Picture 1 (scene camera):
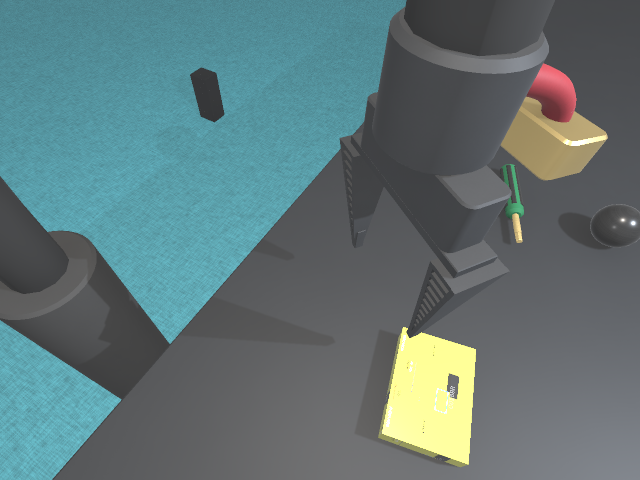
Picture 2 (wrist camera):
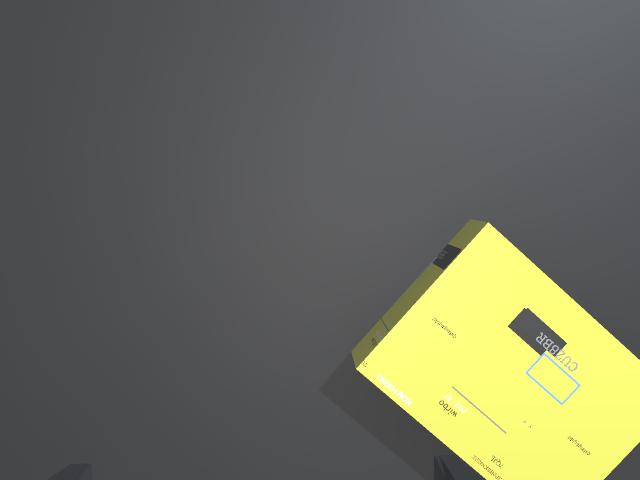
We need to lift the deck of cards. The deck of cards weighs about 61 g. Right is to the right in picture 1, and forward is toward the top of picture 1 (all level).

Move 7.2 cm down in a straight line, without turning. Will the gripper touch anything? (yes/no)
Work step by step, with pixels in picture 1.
Path of the gripper's tip: (382, 285) to (369, 325)
Height above the table: 5.1 cm to -2.1 cm
After 3.6 cm, a finger hits the deck of cards at (398, 351).
Answer: yes
